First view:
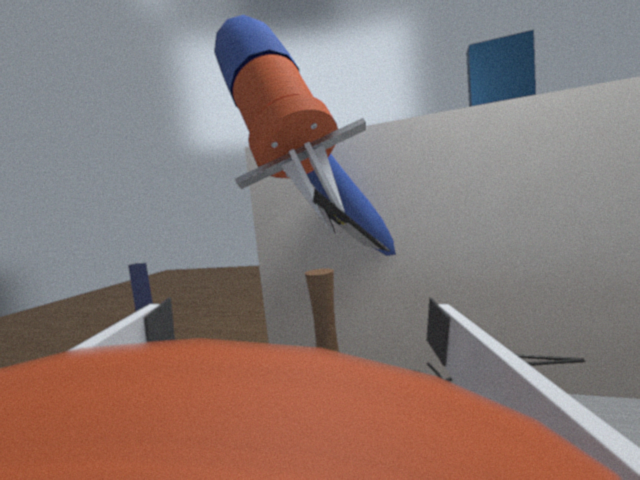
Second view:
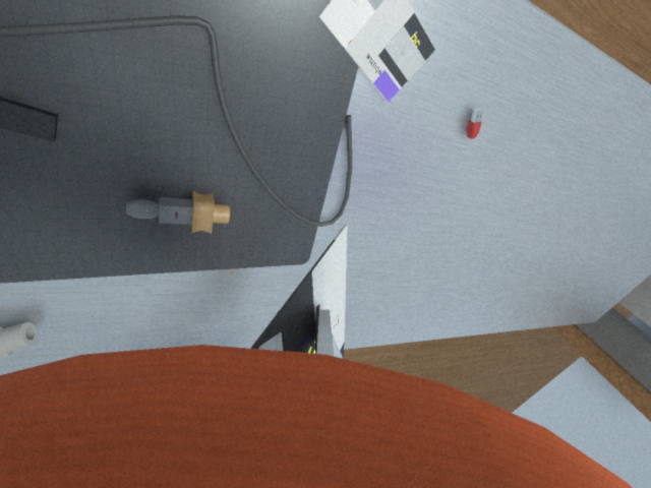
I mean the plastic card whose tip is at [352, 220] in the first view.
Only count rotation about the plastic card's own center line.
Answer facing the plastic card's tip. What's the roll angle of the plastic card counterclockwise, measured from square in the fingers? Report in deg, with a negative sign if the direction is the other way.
25
